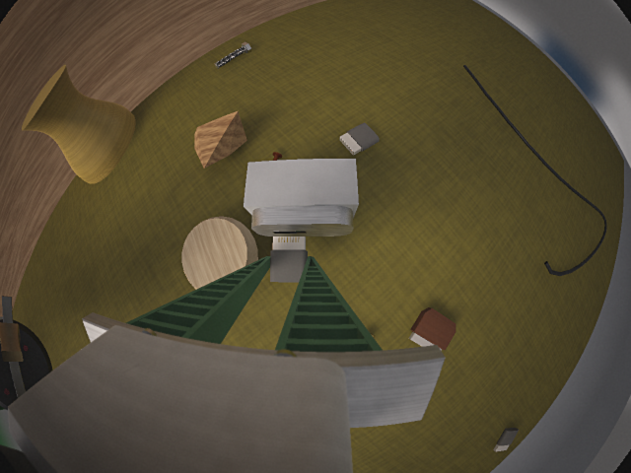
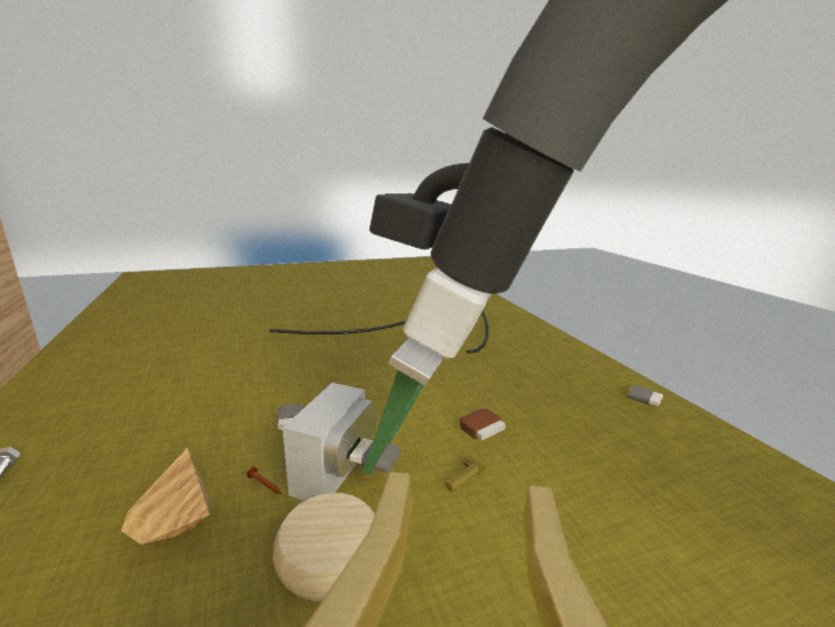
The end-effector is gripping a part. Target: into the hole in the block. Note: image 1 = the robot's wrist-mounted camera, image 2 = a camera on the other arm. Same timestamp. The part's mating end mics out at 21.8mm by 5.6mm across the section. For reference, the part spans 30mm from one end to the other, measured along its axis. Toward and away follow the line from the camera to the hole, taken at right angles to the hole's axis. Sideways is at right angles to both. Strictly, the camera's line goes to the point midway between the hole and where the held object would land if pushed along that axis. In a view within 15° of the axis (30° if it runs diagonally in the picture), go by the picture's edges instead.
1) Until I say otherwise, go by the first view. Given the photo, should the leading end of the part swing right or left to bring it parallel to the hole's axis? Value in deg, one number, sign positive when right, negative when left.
-0.4

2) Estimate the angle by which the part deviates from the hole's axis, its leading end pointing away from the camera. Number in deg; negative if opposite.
-0.4

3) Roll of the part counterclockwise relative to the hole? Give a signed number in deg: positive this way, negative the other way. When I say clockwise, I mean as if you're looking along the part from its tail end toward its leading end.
0.0
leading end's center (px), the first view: (289, 237)
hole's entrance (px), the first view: (289, 232)
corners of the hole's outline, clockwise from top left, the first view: (272, 231), (305, 231), (306, 233), (274, 233)
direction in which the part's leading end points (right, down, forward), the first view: [0.01, -0.98, 0.19]
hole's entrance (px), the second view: (353, 448)
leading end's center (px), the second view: (357, 449)
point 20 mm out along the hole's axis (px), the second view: (377, 454)
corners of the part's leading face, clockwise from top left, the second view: (363, 437), (363, 443), (350, 461), (350, 454)
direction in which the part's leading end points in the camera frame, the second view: [-0.94, -0.15, 0.31]
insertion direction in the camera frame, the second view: [-0.94, -0.14, 0.30]
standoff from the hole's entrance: 3 mm
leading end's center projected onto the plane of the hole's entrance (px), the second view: (353, 448)
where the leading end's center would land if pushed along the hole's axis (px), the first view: (289, 232)
